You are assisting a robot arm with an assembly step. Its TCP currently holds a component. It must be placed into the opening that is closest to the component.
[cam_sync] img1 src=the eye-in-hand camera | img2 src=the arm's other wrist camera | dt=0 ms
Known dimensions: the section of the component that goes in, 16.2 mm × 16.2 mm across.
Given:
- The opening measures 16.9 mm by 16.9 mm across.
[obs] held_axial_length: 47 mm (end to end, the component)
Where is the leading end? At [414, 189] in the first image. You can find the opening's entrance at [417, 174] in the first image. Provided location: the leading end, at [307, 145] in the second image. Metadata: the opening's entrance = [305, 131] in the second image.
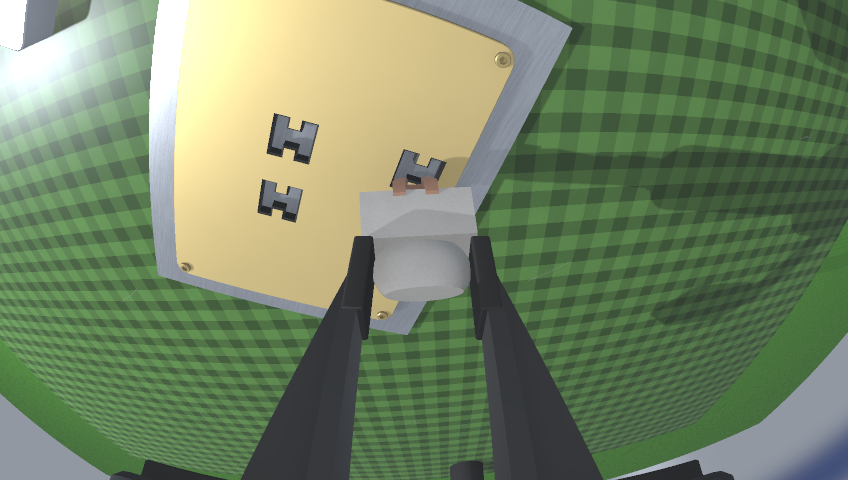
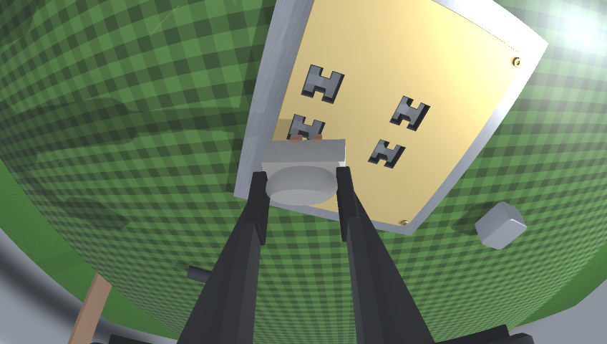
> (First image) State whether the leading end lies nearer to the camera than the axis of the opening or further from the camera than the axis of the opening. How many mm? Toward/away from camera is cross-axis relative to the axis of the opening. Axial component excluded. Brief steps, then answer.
The first image: leading end at [414, 189], opening at [417, 174]
The second image: leading end at [307, 145], opening at [305, 131]
Let g be the gap along the axis, d the offset away from the first image's camera, and s the offset to the right in the first image
s ≈ -1.8 mm
In the first image it looks 5.7 mm out along the axis: 0.5 g + 0.86 d + 0.01 s = 5.7
In the second image it looks 7.5 mm out along the axis: 0.56 g - 0.81 d + 0.17 s = 7.5
Solving: g = 12.8 mm, d = -0.8 mm
Final answer: Nearer, 0.8 mm

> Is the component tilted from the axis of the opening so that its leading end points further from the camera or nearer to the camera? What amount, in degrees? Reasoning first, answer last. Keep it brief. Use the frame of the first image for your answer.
Leading end at [414, 189]
30 mm back along its center line: [420, 250]
If it were straight, that would be at [418, 239]
The difference has a component of 11.8 px further from the camera
At about 2.33 px/mm, that's 11.8 / 2.33 = 5.1 mm
Its back end leans asin(5.1 / 30) = 10° that way, so its leading end points nearer to the camera
Final answer: Nearer, 10°

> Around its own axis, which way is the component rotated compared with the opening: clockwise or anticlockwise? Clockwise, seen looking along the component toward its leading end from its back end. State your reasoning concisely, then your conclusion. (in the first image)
Across its leading end, its midline runs from [398, 190] to [430, 188]
Matched to the opening, that would run from [398, 186] to [429, 193]
So it's rolled about 21° anticlockwise
Final answer: Anticlockwise

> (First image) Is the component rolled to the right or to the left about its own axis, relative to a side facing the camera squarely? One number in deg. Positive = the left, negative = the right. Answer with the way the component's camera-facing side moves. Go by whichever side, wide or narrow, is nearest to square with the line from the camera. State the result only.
-4
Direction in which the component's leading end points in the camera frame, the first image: [-0.08, -0.74, 0.67]
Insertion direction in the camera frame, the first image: [-0.06, -0.62, 0.78]
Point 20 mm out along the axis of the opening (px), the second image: [303, 152]
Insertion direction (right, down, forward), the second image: [0.06, -0.65, 0.76]
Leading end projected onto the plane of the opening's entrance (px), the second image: [308, 132]
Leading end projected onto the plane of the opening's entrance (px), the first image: [412, 173]

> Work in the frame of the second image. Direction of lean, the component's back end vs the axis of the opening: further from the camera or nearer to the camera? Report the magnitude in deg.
Nearer, 9°

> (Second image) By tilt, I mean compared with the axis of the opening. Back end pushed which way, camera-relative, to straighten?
Away from the camera.

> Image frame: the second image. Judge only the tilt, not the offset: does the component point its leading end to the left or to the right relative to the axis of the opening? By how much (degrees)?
Right, 2°

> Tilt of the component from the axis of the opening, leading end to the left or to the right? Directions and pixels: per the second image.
Right
